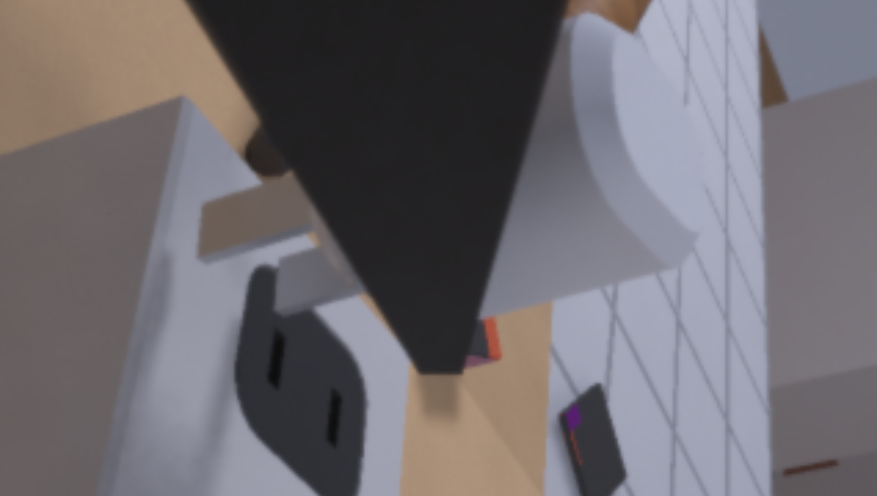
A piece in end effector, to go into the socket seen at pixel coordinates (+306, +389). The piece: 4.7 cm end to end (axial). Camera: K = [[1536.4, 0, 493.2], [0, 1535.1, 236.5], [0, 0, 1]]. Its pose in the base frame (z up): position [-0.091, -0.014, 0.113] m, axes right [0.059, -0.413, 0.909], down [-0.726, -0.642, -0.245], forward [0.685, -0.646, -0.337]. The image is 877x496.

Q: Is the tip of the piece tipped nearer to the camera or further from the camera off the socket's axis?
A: Further
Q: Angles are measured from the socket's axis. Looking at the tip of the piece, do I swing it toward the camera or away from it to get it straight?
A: Toward
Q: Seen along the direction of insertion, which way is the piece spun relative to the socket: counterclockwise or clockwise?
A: It's spun counterclockwise.
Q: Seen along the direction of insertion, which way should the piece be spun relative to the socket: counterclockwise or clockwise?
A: It should be spun clockwise.
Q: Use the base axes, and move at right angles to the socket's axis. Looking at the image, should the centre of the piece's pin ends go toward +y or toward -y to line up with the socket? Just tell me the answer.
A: -y
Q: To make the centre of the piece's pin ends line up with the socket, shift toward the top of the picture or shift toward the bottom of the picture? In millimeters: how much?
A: 14.8 mm down
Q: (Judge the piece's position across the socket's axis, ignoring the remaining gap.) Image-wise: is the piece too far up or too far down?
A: Too far up
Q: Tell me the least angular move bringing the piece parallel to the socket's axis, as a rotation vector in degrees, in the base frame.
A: [5, 3, 0]
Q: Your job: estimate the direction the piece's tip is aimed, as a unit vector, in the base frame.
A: [0.06, -0.08, -0.99]
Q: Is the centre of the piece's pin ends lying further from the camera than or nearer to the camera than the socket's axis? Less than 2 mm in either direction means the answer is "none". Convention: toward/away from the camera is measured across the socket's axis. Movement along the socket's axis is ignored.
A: Nearer
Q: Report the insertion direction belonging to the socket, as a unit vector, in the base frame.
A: [0.00, 0.00, -1.00]
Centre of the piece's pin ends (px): [240, 262]
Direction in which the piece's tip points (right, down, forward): [-0.87, 0.25, 0.43]
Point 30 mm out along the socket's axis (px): [555, 328]
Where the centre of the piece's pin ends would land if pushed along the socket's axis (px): [212, 270]
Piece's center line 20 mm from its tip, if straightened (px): [415, 213]
